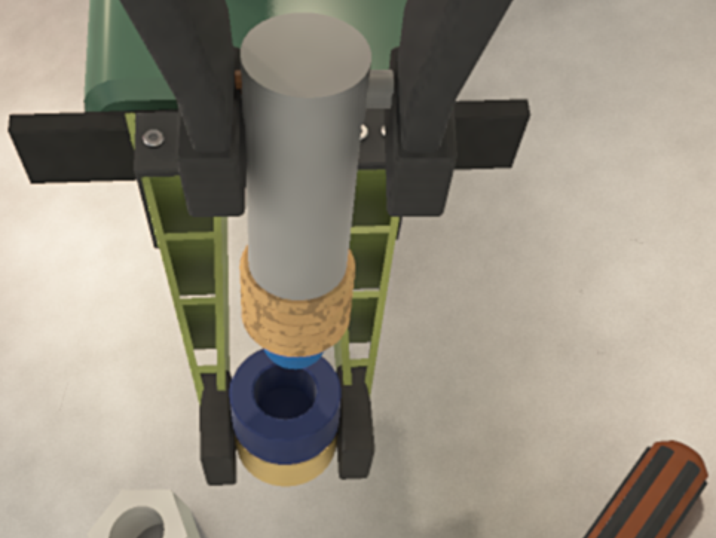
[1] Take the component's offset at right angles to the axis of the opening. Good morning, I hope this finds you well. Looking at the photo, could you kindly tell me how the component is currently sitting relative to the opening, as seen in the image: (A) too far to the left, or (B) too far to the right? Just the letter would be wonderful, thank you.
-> B
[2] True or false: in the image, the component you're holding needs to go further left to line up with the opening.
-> True
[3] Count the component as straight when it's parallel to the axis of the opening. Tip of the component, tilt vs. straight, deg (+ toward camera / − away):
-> 3°
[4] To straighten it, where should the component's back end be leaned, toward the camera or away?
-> It should be leaned toward the camera.
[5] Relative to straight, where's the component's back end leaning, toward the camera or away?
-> It's leaning away from the camera.
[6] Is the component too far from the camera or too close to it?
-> Too far from the camera, by 4 mm.
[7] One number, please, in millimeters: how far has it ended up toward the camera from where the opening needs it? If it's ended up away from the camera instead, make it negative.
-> -4 mm
